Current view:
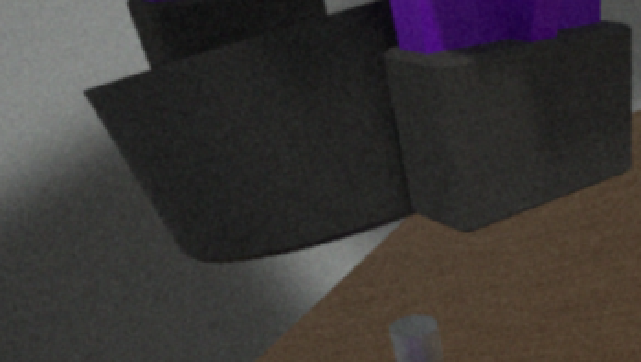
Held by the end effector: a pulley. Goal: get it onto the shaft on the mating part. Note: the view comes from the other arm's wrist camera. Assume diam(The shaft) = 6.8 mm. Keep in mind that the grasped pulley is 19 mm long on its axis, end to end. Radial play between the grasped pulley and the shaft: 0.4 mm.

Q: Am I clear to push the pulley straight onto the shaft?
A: Not yet. Swing the pulley's back end 13° right and 7° closer to the camera, pivoting on its leading end. Move the pulley 1.3 mm right and 5.0 mm closer to the camera. Then push it straight on.
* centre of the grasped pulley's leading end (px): [377, 181]
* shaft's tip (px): [413, 325]
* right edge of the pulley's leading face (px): [553, 121]
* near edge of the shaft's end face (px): [415, 337]
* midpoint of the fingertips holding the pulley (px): [371, 139]
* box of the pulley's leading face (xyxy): [185, 117, 558, 265]
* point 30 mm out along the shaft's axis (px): [373, 107]
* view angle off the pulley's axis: 80°
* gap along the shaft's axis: 19.7 mm
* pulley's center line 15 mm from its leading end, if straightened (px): [353, 58]
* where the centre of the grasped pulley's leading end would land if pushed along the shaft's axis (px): [402, 311]
